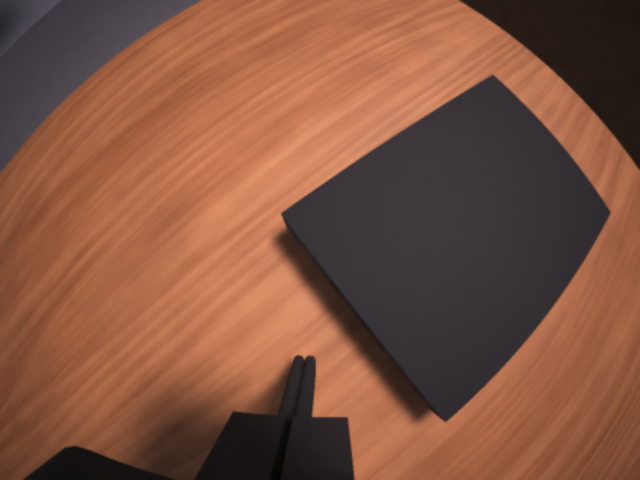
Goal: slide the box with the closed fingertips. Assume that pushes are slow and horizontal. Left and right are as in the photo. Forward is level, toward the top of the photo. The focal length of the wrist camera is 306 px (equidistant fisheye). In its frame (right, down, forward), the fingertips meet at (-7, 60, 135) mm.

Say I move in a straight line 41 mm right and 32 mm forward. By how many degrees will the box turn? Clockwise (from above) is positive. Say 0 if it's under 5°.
0
